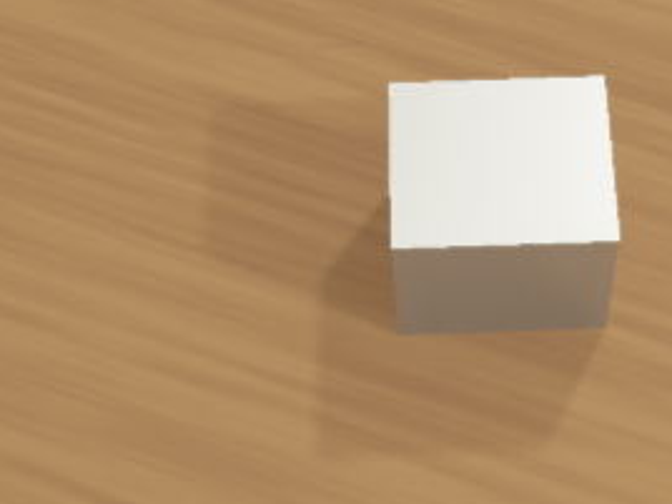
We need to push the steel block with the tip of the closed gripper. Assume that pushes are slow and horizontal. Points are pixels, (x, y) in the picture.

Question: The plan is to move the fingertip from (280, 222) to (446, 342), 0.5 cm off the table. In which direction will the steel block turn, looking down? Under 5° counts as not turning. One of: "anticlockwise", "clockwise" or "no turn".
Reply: anticlockwise
